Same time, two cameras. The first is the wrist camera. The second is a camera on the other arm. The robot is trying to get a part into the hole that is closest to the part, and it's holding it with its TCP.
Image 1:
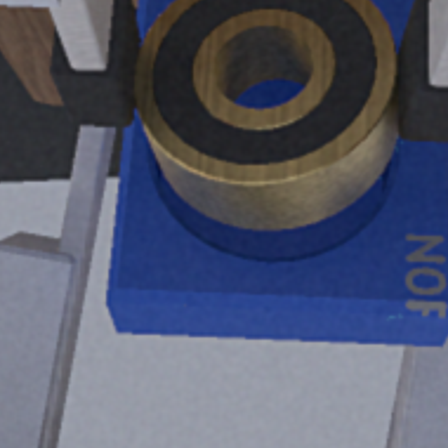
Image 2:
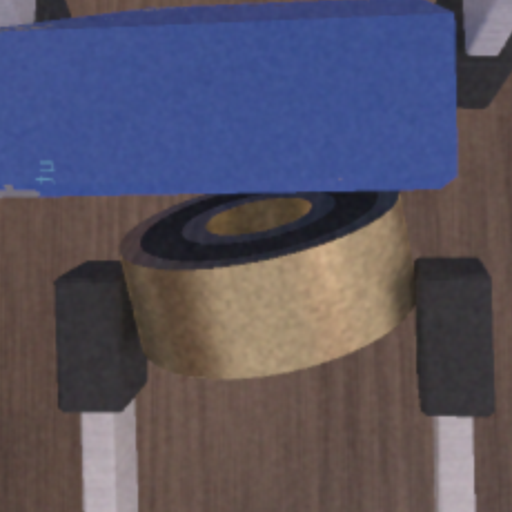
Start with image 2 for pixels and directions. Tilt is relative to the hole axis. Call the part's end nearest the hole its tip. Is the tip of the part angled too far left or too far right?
Too far left

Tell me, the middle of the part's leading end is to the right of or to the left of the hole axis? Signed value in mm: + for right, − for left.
0.0

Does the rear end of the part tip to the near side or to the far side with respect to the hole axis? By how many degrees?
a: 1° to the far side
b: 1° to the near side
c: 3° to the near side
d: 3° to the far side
d

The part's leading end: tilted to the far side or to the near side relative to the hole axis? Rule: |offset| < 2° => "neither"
Near side
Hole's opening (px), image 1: (273, 142)
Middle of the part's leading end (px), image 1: (275, 118)
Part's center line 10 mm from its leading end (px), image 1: (266, 81)
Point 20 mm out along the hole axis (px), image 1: (277, 80)
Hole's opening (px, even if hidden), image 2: (255, 153)
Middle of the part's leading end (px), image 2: (258, 215)
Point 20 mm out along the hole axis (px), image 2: (262, 302)
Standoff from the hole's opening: 8.3 mm
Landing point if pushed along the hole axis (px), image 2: (255, 153)
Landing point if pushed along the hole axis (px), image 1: (273, 142)
